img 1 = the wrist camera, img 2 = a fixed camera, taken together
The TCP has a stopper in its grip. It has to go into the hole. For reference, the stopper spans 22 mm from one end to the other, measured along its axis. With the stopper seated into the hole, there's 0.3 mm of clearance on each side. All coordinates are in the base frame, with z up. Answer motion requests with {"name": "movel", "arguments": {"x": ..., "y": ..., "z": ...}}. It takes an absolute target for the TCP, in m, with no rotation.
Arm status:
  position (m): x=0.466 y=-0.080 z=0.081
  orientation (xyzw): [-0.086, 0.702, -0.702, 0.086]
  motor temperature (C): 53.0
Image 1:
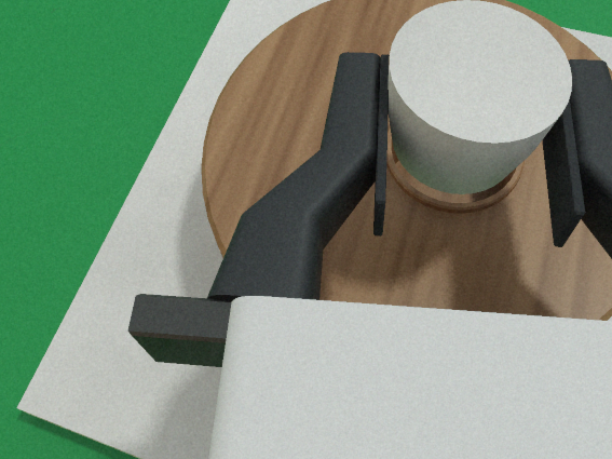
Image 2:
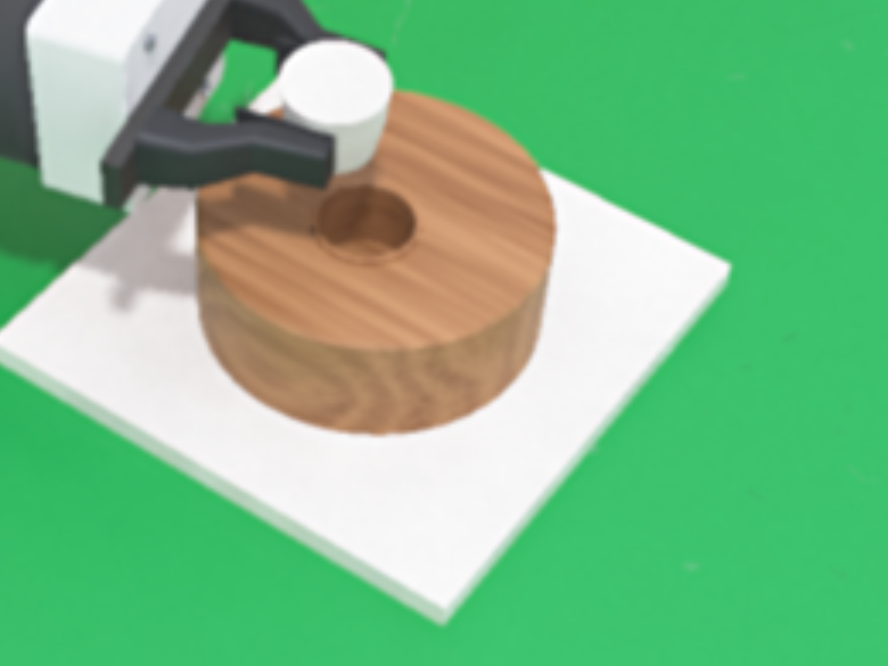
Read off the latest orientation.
[-0.086, 0.702, -0.702, 0.086]

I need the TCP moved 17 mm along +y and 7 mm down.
{"name": "movel", "arguments": {"x": 0.466, "y": -0.063, "z": 0.074}}
